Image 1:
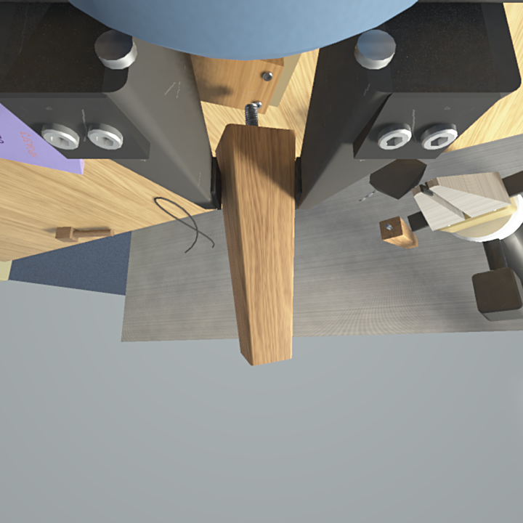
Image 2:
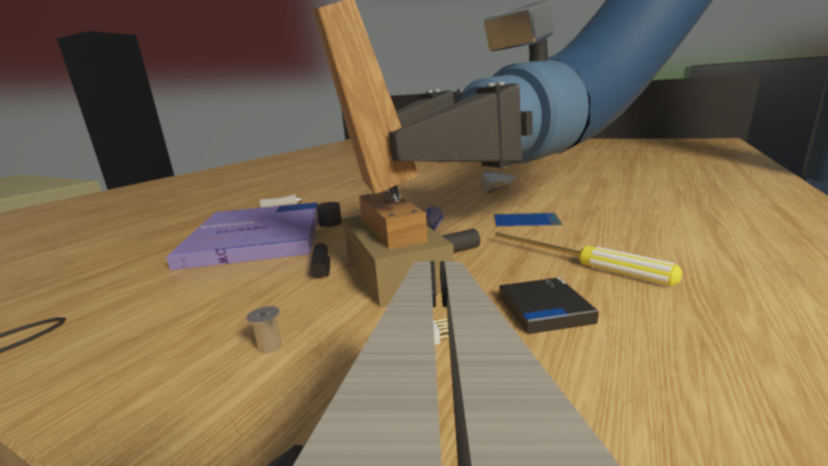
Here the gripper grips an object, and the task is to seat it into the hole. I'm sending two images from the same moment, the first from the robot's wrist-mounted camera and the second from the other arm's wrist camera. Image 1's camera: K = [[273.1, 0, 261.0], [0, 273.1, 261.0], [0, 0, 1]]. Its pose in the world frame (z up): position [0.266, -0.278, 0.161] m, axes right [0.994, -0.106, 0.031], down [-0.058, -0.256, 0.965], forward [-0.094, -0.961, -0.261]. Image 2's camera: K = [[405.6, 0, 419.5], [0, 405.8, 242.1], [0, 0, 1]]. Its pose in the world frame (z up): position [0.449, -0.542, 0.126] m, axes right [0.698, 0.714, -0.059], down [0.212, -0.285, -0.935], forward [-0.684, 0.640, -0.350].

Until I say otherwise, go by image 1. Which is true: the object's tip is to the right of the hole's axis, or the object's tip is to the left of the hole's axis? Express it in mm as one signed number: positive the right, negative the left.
30.9
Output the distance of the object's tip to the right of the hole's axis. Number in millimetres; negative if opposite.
30.9
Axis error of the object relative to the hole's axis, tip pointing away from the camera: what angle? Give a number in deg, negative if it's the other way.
-15.9
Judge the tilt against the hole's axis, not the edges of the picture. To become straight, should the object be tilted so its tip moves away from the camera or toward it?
It should be tilted so its tip moves away from the camera.
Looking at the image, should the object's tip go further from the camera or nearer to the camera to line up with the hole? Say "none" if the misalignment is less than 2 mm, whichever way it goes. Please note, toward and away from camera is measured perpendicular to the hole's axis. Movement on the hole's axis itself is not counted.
Nearer
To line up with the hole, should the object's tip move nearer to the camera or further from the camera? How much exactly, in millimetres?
6.0 mm nearer
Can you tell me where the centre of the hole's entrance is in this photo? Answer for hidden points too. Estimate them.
(178, 69)
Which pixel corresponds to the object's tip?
(250, 106)
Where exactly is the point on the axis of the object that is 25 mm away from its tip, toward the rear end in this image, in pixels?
(254, 162)
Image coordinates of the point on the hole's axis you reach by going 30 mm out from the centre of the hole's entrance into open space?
(175, 130)
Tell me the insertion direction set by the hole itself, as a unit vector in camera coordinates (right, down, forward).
[-0.03, -0.96, 0.26]
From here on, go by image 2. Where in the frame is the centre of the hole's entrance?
(387, 201)
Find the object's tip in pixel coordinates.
(397, 199)
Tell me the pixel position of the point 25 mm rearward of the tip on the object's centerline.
(385, 164)
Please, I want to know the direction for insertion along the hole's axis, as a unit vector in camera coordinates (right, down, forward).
[0.06, 0.93, 0.35]
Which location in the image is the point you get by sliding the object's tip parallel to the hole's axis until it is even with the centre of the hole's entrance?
(398, 212)
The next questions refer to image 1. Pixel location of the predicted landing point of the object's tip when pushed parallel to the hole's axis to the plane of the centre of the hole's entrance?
(250, 91)
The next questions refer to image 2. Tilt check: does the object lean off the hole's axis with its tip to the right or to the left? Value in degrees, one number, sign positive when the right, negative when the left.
12.7
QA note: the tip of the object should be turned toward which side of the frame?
Left
